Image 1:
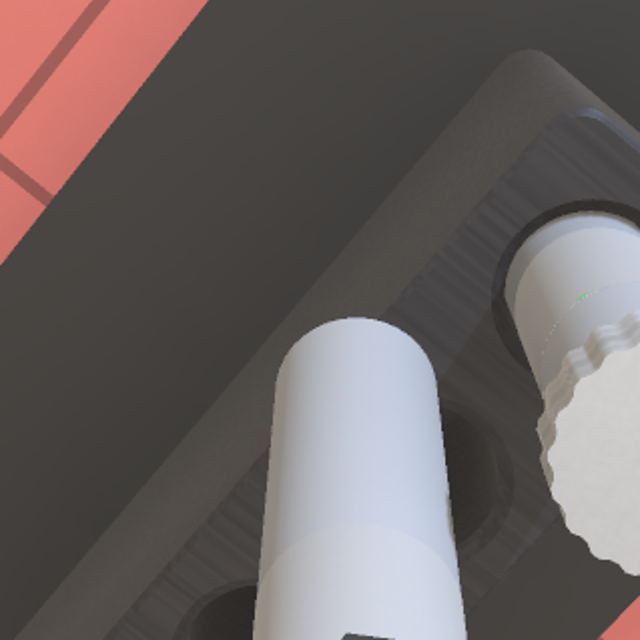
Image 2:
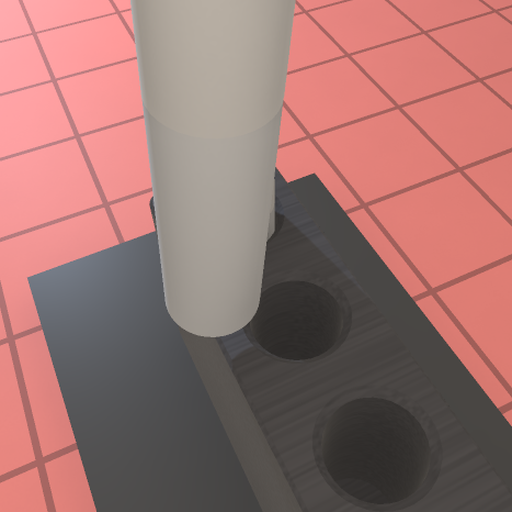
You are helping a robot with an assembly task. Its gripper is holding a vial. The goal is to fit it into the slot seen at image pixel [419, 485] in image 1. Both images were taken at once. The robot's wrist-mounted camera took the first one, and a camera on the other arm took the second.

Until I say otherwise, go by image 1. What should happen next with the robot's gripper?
Tilt the vial's back end 5.8° nearer to the camera, pivoting on its tip. Move the vial 6.9 mm to the right and 17.0 mm further from the camera. Then guide it straight in.
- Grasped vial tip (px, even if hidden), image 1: (355, 390)
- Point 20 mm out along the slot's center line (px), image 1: (427, 541)
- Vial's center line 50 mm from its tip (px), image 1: (358, 582)
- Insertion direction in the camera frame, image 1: [0.03, -0.30, 0.95]
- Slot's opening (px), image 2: (296, 313)
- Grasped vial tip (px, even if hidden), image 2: (212, 297)
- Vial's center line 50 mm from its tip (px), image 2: (213, 123)
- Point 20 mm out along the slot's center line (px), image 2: (298, 259)
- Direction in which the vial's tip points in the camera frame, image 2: [-0.07, 0.60, 0.80]
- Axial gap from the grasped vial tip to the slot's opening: 8.9 mm
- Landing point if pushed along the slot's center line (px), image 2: (216, 319)
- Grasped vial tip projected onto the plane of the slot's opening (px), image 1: (354, 370)

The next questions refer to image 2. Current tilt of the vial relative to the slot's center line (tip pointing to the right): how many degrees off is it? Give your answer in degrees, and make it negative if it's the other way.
-4.9

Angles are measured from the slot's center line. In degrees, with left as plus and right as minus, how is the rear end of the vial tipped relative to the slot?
-4.9°
